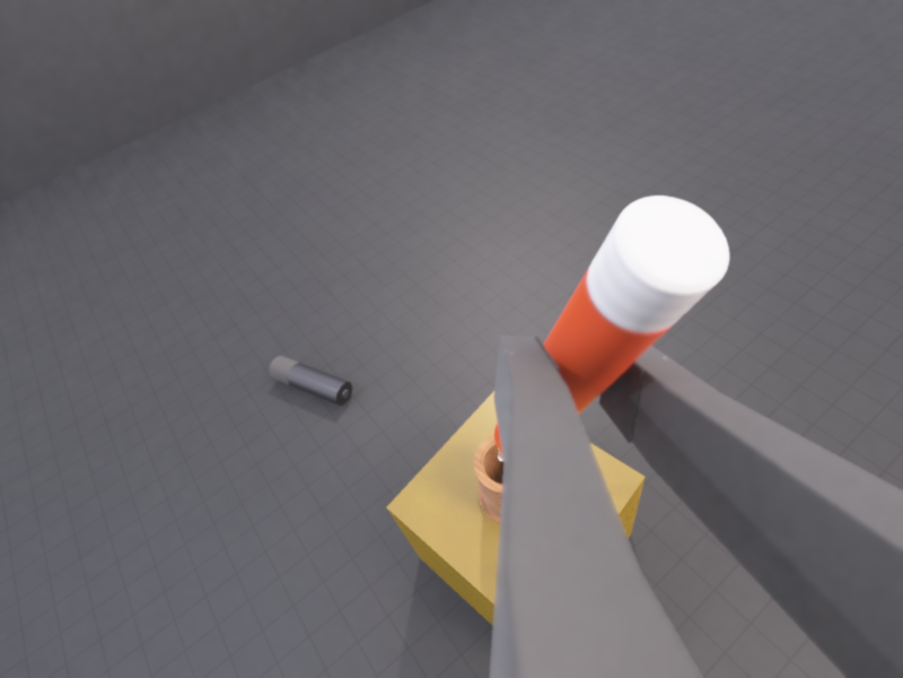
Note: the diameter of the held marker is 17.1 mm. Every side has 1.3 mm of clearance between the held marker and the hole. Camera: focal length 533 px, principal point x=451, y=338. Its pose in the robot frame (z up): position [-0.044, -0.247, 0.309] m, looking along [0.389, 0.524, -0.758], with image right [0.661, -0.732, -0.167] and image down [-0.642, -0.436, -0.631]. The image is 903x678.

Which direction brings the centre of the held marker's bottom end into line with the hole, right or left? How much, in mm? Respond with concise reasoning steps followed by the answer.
Bottom at x=500, y=458, hole at x=506, y=461
Gap along the axis ≈ 7.9 mm
Pushed straight in, it lands at x=502, y=467
Its miss has a component of 5.3 px left
Scale that way ≈ 2.42 px/mm
Offset = 5.3 / 2.42 = 2.2 mm
Answer: right, 2.2 mm

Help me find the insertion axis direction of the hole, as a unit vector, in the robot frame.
[0.00, 0.00, -1.00]

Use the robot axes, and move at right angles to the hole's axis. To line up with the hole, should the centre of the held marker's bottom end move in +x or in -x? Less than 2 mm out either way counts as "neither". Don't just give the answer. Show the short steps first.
Move right ≈ 2.2 mm, along [0.75, -0.66, 0.00]
Move away from the camera ≈ 2.6 mm, along [0.66, 0.75, 0.00]
x: 2.2 × 0.75 + 2.6 × 0.66 = 3.4 mm
Answer: +x

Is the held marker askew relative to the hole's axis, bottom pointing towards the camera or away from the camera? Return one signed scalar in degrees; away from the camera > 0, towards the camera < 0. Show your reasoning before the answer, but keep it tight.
Bottom at x=500, y=458
50 mm back along its center line: x=527, y=424
If it were straight, that would be at x=486, y=388
The difference has a component of 37.8 px towards the camera
At about 2.65 px/mm, that's 37.8 / 2.65 = 14.3 mm
Its top leans asin(14.3 / 50) = 17° that way, so its bottom points away from the camera
Answer: 17

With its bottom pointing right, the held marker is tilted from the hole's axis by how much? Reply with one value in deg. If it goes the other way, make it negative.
-12

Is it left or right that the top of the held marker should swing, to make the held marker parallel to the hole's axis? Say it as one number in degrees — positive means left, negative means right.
12

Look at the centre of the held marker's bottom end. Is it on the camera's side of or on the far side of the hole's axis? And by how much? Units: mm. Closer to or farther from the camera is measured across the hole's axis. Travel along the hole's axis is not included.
camera's side, 2.6 mm

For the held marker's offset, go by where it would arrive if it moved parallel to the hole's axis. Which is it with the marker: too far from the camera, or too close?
Too close to the camera, 2.6 mm.

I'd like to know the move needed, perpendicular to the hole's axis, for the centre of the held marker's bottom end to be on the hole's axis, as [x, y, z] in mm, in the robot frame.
[3.3, 0.5, 0.0]

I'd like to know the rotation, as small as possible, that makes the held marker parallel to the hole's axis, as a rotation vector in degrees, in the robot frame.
[-21, 2, 0]

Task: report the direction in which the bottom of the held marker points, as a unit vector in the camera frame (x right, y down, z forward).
[-0.09, 0.42, 0.90]

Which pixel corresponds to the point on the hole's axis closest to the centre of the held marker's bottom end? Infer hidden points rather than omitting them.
x=504, y=452
